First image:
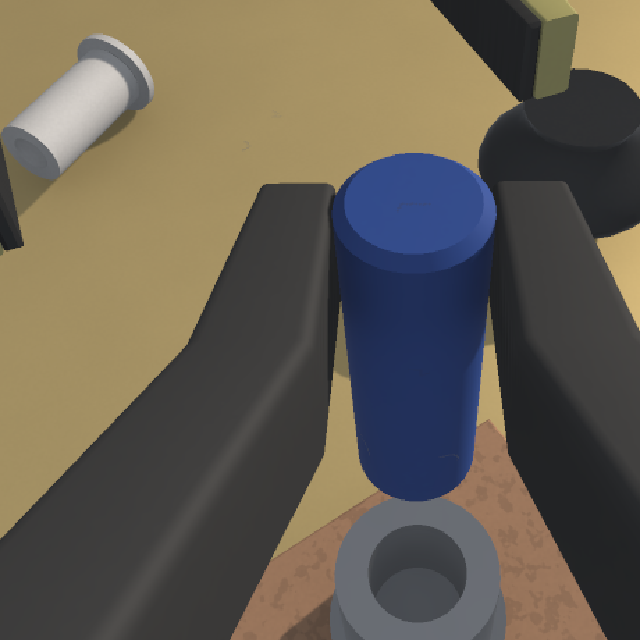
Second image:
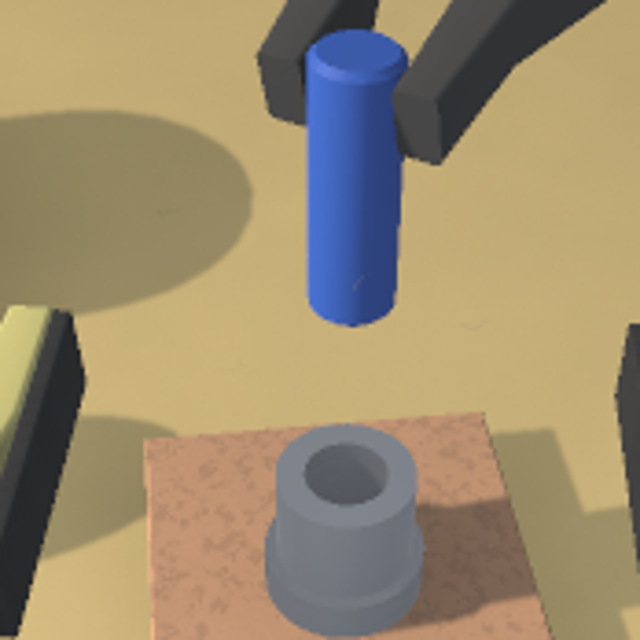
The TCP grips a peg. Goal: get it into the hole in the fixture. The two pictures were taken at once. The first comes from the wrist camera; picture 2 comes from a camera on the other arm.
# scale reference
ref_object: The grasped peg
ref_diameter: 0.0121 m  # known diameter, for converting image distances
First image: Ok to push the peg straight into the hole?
Yes. It's lined up and straight, so guide it straight in.

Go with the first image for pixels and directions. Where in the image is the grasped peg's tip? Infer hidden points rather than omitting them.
(416, 451)

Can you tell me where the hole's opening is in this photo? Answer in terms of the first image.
(417, 571)

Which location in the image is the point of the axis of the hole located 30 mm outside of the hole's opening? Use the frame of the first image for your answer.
(416, 469)

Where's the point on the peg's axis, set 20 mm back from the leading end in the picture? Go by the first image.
(415, 342)

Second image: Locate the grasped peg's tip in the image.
(351, 302)

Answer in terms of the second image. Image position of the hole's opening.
(346, 473)

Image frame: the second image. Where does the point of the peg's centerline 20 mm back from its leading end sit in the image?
(354, 180)

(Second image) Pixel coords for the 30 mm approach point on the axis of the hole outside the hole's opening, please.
(351, 325)

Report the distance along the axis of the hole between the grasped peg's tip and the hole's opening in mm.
34.0 mm

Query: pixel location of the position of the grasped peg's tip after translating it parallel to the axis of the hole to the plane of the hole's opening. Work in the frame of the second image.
(346, 473)

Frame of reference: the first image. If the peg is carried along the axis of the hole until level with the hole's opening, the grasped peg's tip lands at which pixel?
(417, 571)
